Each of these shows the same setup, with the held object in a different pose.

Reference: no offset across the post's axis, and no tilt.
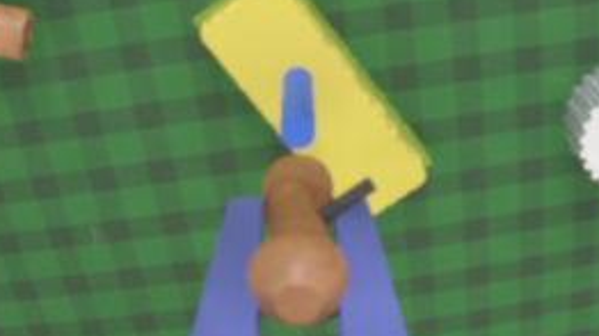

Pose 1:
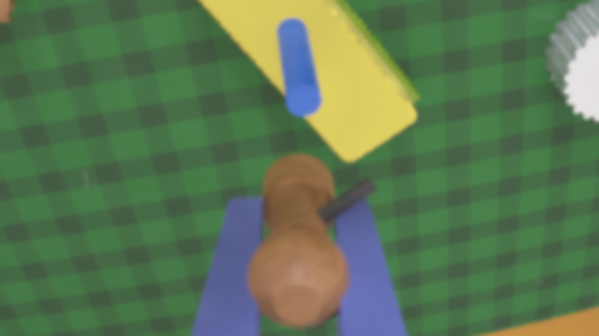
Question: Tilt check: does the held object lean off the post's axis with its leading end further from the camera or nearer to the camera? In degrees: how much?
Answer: further, 11 degrees
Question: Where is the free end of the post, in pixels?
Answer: x=304, y=101
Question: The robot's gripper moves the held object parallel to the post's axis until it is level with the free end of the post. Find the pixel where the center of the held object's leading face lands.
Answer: x=286, y=102

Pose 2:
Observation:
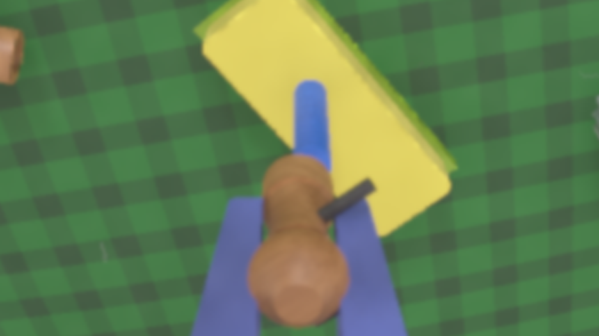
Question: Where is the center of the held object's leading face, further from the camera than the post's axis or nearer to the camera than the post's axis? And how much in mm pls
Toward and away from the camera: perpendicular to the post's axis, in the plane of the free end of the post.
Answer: nearer, 1.3 mm
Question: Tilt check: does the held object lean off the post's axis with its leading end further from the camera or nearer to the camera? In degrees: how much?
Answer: further, 5 degrees
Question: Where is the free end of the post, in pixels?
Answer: x=312, y=165
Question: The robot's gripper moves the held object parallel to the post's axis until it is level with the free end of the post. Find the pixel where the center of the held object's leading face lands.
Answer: x=298, y=160

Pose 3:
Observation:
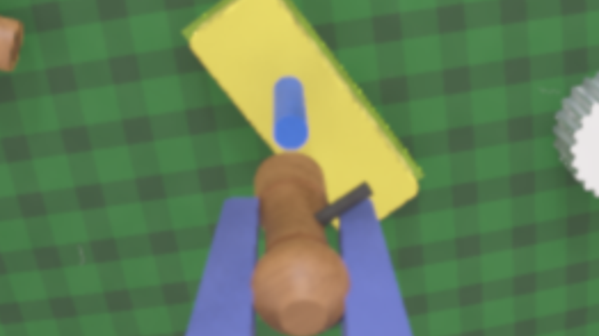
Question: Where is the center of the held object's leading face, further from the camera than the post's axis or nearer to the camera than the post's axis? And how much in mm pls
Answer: further, 1.5 mm
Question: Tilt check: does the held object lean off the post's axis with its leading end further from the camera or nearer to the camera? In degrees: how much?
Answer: nearer, 9 degrees
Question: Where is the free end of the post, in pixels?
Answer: x=290, y=133
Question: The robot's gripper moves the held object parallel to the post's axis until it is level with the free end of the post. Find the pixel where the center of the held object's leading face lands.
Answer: x=287, y=139

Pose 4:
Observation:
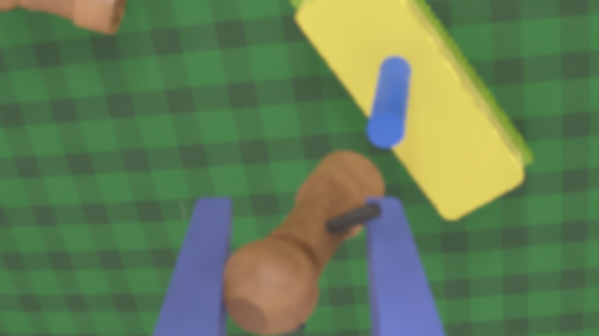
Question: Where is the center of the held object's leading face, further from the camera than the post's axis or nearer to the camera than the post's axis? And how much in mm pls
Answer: further, 2.0 mm
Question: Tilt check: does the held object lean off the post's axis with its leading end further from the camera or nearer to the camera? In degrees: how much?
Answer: nearer, 8 degrees
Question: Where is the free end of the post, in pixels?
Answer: x=386, y=130
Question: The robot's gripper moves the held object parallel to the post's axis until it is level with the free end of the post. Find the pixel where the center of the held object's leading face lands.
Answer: x=361, y=135

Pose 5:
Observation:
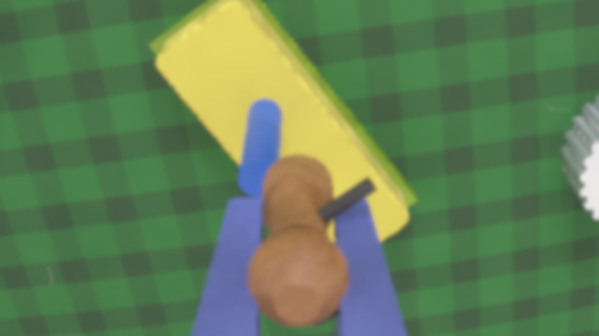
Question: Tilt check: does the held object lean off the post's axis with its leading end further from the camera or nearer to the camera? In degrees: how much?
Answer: 0 degrees
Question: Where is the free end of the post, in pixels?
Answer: x=258, y=179
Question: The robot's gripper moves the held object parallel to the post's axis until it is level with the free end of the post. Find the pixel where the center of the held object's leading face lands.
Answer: x=298, y=180
